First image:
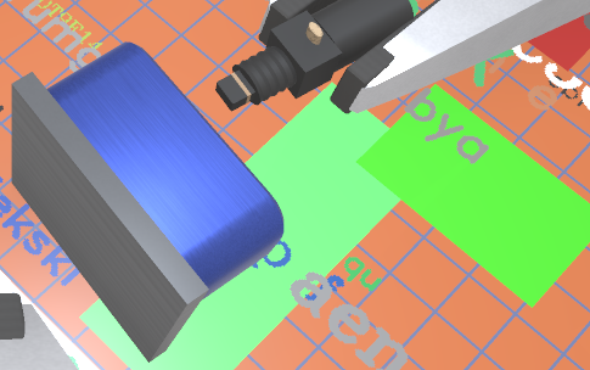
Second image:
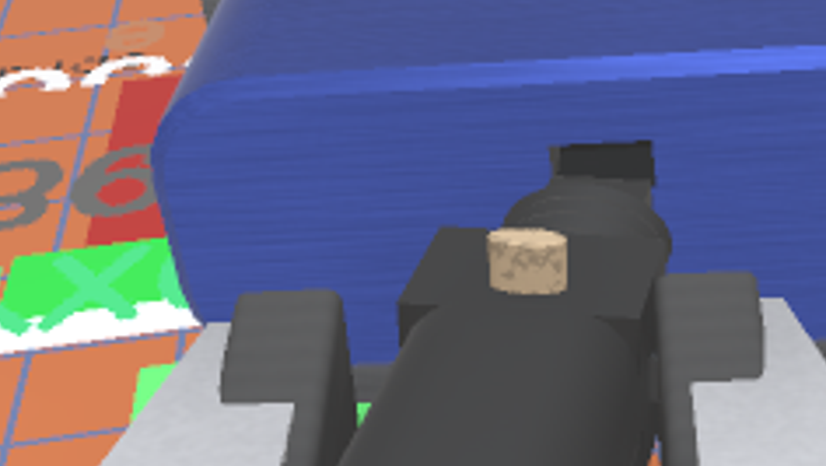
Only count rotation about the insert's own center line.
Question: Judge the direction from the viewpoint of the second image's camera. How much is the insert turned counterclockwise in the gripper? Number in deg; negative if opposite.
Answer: -1
